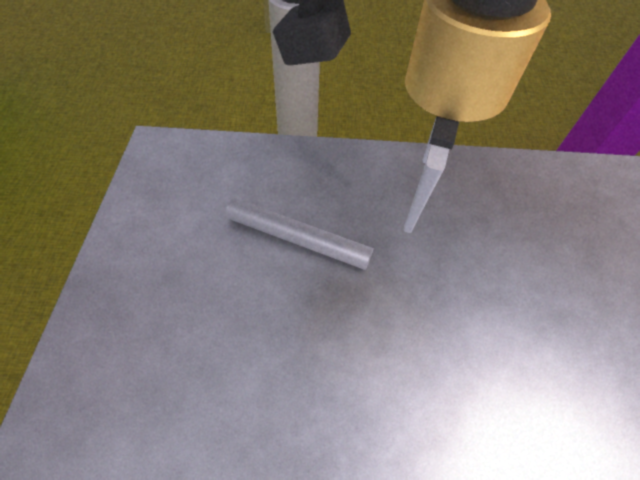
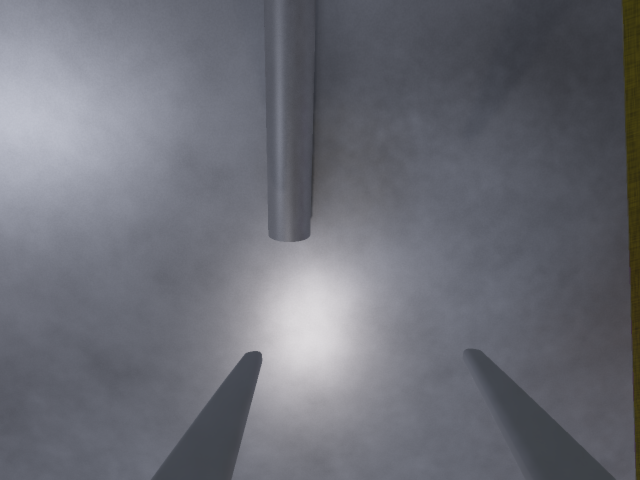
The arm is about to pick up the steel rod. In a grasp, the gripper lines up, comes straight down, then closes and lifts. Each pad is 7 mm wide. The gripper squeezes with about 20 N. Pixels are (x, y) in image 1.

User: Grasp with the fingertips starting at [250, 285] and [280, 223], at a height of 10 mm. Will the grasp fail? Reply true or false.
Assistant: true
